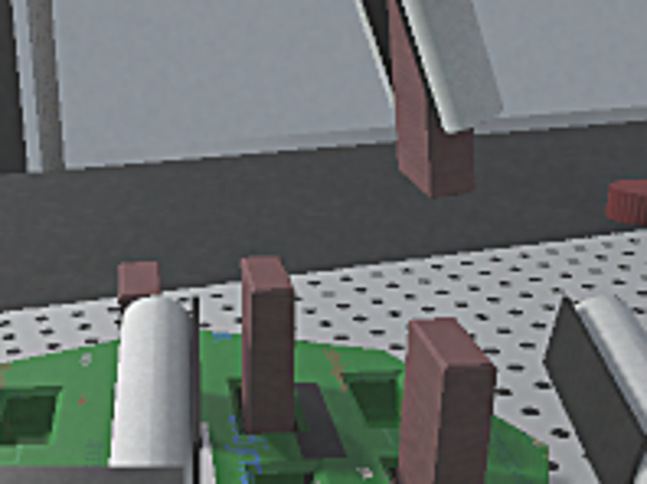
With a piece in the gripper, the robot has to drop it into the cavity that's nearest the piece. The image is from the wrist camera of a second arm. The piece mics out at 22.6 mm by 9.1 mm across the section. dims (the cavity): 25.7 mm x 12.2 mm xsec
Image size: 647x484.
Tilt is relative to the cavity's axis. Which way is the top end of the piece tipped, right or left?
It's tipped left.

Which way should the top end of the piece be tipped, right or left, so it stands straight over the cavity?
It should be tipped right.

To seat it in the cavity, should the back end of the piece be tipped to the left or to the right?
right

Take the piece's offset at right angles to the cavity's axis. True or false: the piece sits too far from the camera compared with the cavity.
True

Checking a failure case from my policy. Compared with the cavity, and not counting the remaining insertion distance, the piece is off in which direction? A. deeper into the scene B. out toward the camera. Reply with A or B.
A

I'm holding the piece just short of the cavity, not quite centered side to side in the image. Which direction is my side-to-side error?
Rightward.

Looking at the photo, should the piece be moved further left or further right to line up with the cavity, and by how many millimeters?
Further left, 7.4 mm

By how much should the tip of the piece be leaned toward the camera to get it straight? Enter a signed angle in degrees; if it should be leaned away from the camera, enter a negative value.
4.9°

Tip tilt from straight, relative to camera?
4.9° away from the camera.
